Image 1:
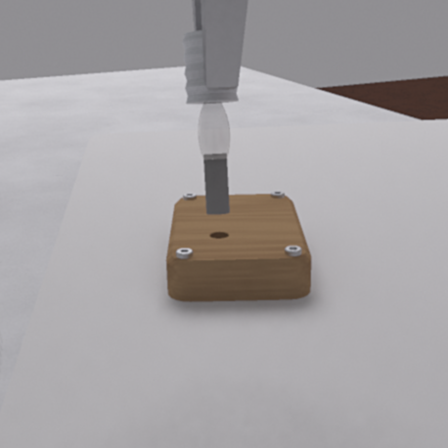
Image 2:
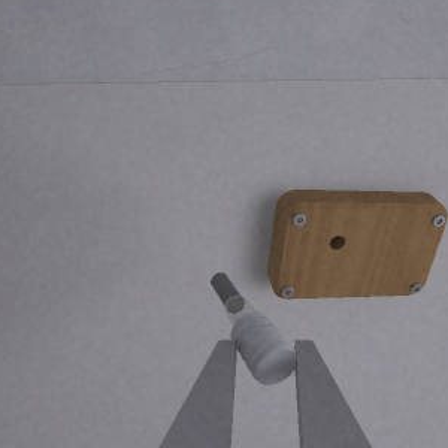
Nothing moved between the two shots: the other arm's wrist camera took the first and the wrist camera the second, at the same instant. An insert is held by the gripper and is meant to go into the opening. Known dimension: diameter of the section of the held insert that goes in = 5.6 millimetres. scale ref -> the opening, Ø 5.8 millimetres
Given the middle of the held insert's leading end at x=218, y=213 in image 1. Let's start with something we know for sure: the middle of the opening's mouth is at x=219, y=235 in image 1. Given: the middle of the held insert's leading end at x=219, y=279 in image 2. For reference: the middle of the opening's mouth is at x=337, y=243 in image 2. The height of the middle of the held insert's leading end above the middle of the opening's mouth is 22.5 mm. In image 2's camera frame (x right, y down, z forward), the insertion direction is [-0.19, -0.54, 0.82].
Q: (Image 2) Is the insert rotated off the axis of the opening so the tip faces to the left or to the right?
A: Left
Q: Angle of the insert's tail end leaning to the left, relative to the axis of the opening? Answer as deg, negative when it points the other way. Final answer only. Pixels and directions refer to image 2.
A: -13
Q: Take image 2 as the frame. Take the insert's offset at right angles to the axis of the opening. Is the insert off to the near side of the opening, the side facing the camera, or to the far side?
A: near
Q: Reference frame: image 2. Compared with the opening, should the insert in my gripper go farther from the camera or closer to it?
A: It should go farther from the camera.
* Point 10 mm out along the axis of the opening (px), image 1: x=218, y=203
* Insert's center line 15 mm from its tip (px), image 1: x=214, y=149
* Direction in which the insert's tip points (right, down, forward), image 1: [0.05, 0.99, 0.15]
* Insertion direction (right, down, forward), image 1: [0.02, 0.93, 0.37]
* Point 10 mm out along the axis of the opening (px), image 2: x=346, y=257
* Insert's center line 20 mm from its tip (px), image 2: x=243, y=317
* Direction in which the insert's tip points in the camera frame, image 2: [-0.42, -0.50, 0.76]
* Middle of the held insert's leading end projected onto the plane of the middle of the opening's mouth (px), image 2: x=211, y=242
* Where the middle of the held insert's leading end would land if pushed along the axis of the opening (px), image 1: x=220, y=299
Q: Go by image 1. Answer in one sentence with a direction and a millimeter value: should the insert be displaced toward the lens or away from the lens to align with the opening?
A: It should be displaced 46.2 mm away from the lens.
